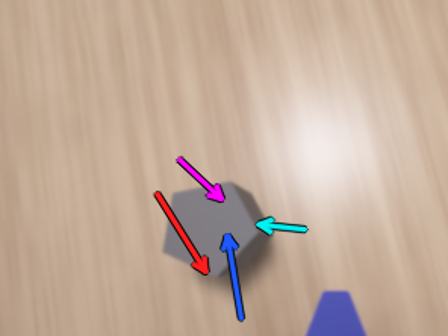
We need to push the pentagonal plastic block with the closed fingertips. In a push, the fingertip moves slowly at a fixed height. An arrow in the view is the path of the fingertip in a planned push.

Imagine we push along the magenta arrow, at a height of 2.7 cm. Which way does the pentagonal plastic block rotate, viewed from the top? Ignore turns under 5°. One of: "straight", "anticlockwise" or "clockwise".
clockwise
